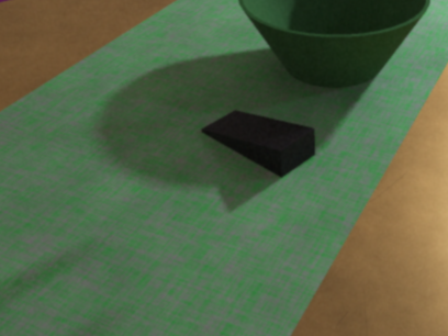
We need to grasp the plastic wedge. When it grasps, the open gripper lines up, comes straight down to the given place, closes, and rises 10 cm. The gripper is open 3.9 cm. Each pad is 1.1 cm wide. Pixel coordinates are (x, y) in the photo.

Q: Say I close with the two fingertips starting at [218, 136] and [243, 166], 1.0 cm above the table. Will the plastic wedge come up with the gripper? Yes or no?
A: No
